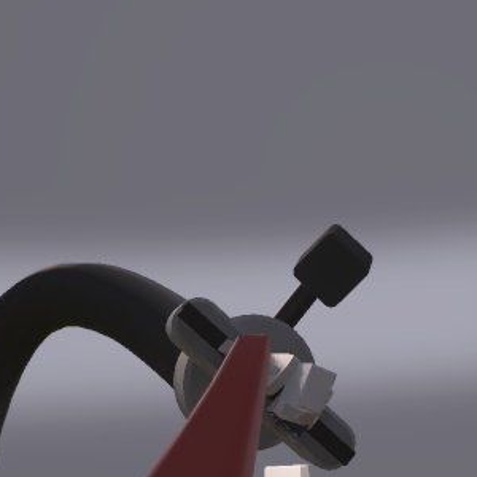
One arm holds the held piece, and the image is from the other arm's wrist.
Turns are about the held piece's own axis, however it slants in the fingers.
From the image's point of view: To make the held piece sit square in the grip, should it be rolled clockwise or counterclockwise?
Clockwise
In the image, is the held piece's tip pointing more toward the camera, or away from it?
Toward
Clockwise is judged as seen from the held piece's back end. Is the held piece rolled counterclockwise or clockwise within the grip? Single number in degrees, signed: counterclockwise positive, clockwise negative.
-19
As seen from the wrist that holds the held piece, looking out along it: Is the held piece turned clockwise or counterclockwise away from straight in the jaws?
Clockwise
